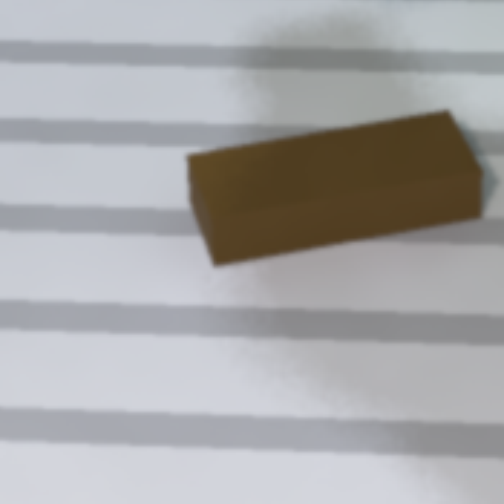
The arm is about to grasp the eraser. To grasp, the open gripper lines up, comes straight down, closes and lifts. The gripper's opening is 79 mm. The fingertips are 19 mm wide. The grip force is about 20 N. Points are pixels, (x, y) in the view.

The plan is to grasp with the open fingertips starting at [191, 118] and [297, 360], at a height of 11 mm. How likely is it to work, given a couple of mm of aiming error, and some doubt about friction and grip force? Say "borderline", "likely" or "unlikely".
borderline
